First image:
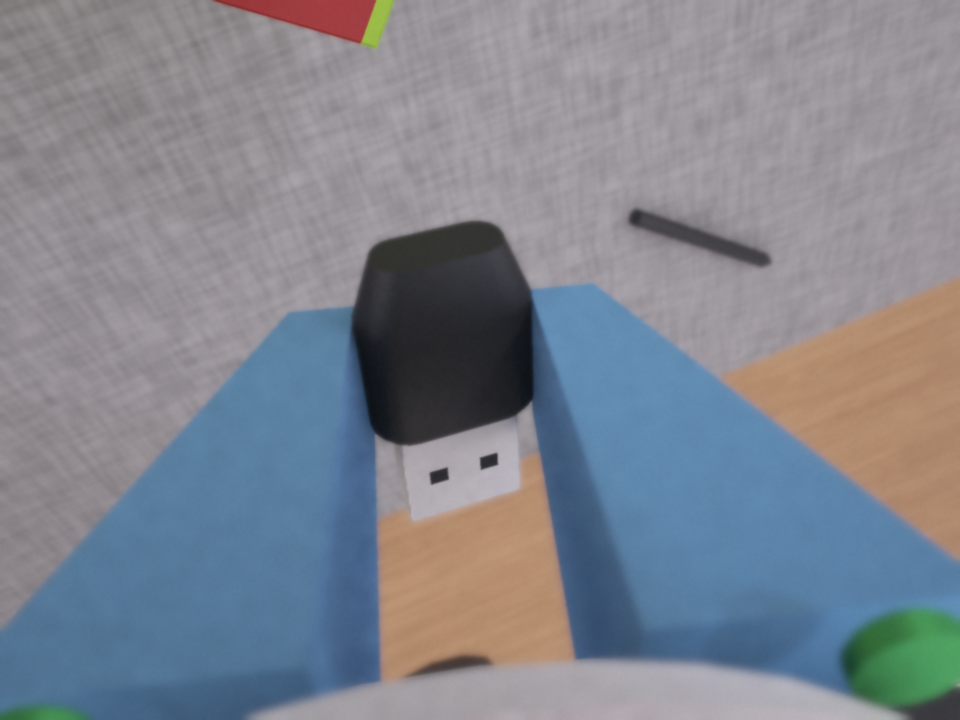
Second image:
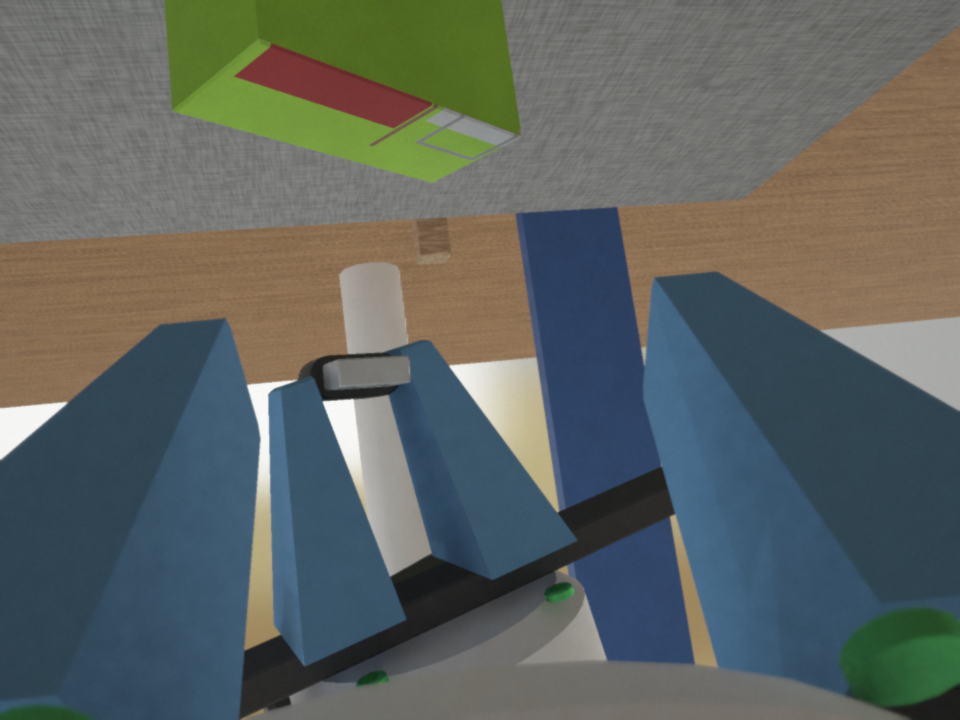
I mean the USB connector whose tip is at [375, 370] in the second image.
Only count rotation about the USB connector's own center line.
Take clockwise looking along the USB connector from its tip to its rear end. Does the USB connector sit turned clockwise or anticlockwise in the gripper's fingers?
clockwise
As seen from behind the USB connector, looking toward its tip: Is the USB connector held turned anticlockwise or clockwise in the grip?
anticlockwise
